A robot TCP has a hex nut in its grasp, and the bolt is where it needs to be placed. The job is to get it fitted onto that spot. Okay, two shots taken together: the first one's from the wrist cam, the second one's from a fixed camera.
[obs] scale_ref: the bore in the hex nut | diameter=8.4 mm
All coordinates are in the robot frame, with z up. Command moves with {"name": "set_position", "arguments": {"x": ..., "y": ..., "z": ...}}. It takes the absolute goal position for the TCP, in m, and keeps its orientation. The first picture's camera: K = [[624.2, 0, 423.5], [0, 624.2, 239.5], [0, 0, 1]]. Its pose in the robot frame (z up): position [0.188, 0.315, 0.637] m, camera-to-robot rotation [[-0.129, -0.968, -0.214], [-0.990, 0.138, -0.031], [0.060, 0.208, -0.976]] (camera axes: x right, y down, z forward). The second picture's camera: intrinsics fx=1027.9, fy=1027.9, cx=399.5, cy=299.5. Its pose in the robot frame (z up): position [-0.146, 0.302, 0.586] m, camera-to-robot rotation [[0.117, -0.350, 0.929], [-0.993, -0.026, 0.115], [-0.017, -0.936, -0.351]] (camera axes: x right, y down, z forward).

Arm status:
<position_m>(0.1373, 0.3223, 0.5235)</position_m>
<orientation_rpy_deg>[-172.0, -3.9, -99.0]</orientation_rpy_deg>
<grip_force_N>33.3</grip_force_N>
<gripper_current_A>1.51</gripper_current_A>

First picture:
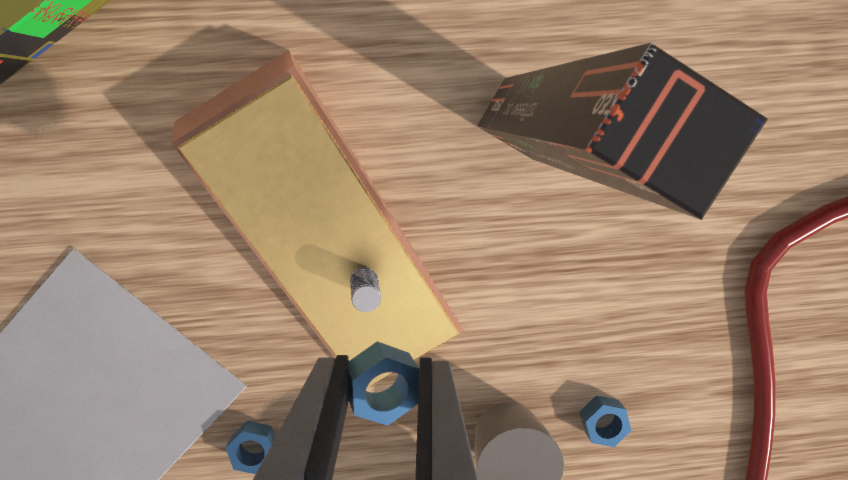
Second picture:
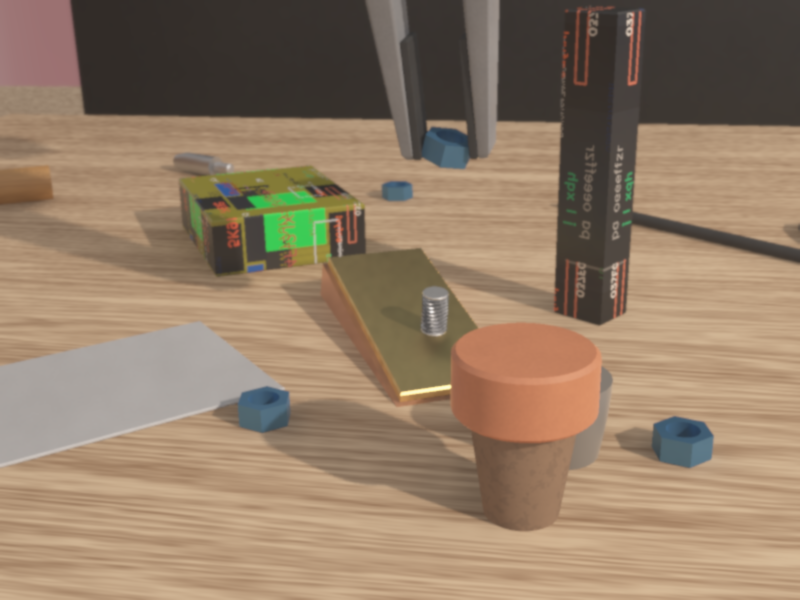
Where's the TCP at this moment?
(0.1373, 0.3223, 0.5235)
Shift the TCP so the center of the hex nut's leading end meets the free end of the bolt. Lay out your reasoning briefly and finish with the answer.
Now at (0.1373, 0.3223, 0.5235)
Move by (0.0030, 0.0031, -0.0410)
x: 0.1373 + 0.0030 = 0.1403
y: 0.3223 + 0.0031 = 0.3254
z: 0.5235 - 0.0410 = 0.4825
=> {"name": "set_position", "arguments": {"x": 0.1403, "y": 0.3254, "z": 0.4825}}
